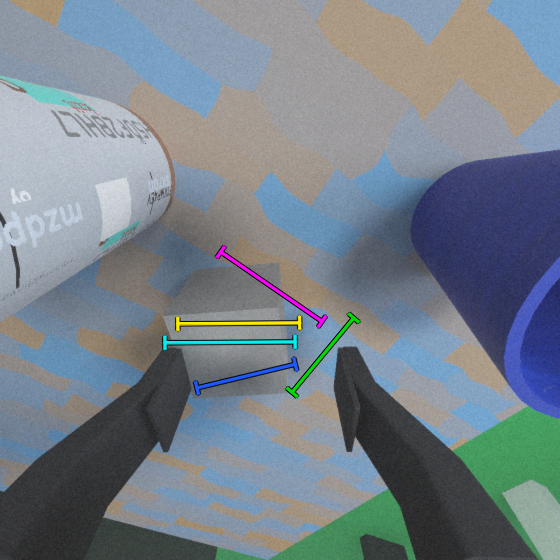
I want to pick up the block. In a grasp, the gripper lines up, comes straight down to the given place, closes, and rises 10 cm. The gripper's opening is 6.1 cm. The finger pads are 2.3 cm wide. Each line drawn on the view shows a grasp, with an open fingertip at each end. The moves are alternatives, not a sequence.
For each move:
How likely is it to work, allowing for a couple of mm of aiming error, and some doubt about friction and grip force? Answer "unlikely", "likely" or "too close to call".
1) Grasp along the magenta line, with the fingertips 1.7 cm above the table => unlikely
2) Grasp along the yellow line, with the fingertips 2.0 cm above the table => likely
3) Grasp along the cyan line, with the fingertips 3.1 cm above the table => likely
